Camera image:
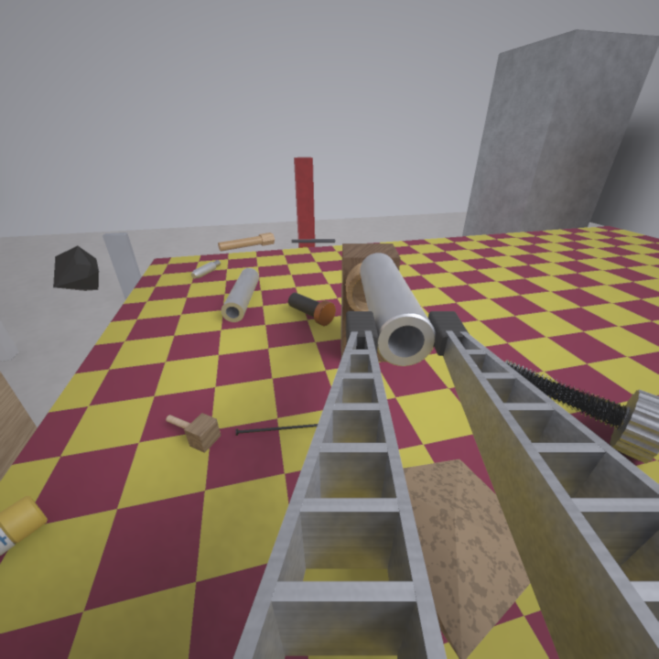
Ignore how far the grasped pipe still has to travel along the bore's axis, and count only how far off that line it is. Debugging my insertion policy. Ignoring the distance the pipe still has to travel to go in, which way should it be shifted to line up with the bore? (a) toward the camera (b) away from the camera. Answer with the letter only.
b
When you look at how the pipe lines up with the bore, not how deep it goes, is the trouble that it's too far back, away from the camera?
No
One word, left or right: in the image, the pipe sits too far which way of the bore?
right
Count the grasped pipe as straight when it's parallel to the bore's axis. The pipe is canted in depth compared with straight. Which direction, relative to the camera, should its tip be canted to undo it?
Toward the camera
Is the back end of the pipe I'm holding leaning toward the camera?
Yes.
